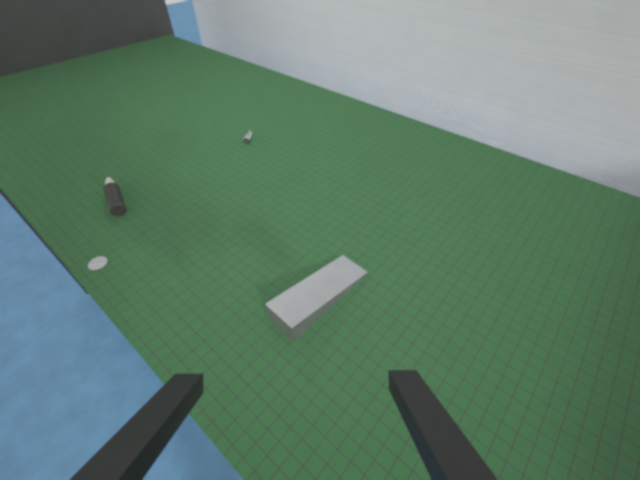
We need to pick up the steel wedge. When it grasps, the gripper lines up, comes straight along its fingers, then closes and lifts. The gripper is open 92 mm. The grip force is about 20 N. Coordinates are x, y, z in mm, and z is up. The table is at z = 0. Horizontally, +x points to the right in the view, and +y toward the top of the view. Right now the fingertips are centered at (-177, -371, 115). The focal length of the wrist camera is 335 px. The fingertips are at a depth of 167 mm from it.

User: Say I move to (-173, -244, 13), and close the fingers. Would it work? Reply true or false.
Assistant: false

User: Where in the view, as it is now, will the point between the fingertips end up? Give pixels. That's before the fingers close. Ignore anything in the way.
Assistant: (311, 291)

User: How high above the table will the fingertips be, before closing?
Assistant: 13 mm
